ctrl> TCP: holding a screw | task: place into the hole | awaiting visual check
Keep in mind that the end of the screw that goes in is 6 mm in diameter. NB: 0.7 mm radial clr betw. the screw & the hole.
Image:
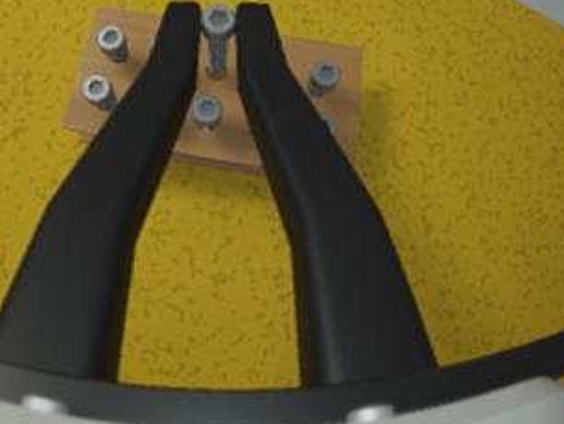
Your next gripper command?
It's lined up and straight, so push it straight in.
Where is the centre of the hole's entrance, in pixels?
(216, 71)
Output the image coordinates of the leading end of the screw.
(217, 65)
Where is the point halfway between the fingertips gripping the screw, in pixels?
(218, 18)
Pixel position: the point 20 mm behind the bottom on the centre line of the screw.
(217, 40)
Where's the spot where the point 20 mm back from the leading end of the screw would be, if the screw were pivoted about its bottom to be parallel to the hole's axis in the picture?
(217, 40)
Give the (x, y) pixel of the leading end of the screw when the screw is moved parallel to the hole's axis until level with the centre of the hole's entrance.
(217, 71)
